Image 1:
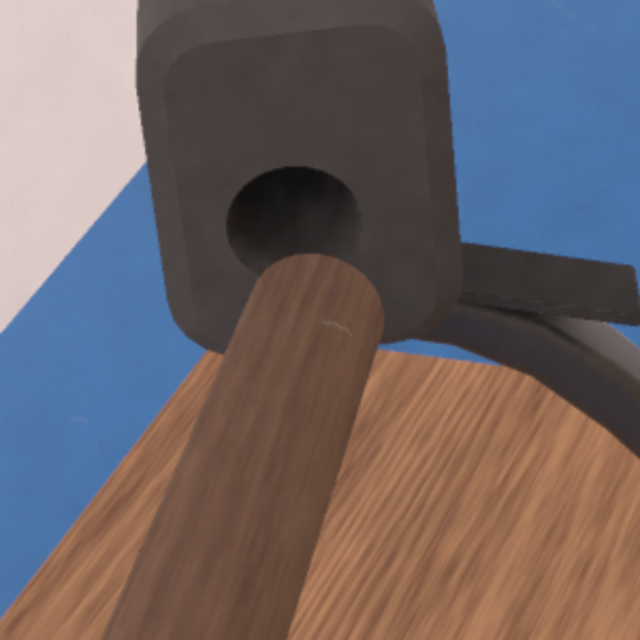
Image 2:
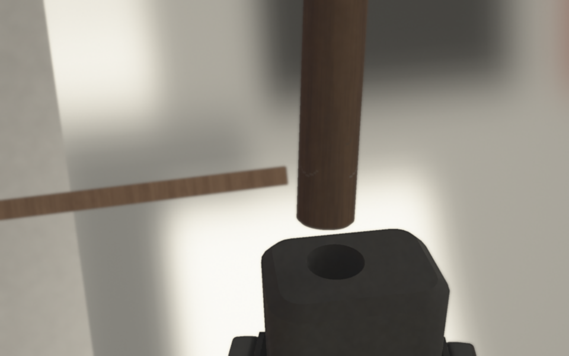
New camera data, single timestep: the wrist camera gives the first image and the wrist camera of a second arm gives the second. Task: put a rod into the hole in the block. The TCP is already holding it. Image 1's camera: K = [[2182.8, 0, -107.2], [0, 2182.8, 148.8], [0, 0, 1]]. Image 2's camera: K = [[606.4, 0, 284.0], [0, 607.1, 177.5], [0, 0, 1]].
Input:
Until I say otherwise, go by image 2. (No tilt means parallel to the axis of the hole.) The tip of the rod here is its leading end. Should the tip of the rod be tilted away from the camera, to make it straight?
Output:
Yes

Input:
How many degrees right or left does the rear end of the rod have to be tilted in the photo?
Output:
2° left.

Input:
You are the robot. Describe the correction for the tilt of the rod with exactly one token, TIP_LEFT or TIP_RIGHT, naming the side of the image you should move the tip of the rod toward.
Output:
TIP_RIGHT

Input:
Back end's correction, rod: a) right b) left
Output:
b

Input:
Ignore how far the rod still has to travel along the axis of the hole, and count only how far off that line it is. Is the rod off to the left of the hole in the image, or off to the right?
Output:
It's off to the left.

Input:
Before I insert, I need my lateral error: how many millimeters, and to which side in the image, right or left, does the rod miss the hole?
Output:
2 mm, left

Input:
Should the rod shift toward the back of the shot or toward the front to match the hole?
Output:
Toward the back
